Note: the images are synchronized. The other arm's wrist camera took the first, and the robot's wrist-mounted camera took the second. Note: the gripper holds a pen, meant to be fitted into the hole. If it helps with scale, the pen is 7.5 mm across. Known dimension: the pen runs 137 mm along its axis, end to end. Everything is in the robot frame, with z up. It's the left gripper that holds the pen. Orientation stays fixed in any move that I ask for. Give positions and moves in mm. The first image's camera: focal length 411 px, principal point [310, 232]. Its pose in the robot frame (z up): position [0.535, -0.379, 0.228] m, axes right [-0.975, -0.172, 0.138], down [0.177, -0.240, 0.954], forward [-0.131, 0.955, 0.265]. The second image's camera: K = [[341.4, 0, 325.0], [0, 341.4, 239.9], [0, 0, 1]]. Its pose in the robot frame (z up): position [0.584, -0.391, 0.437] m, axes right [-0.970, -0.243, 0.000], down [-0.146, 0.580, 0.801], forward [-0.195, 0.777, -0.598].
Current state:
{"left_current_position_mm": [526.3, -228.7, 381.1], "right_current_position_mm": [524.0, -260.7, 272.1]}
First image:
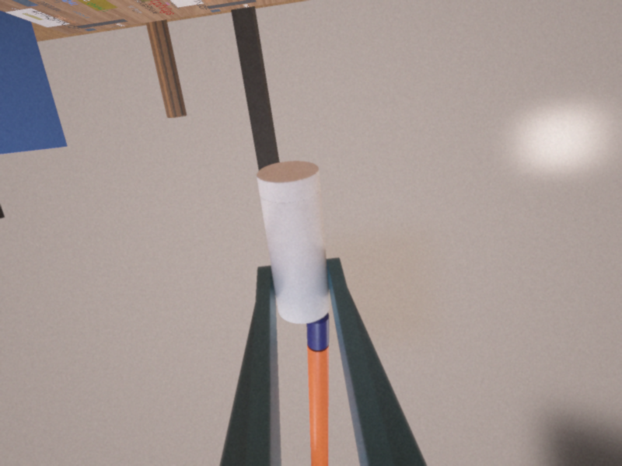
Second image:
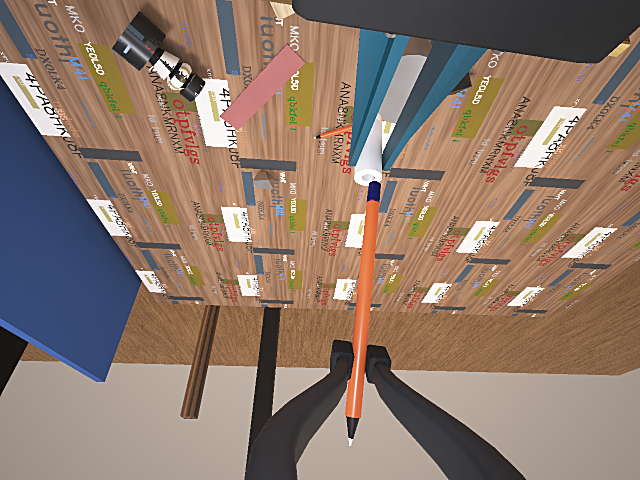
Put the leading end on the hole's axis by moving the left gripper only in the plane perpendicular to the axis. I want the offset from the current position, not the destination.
[4.0, 0.6, -0.2]
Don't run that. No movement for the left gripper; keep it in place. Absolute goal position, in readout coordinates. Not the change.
[526.3, -228.7, 381.1]
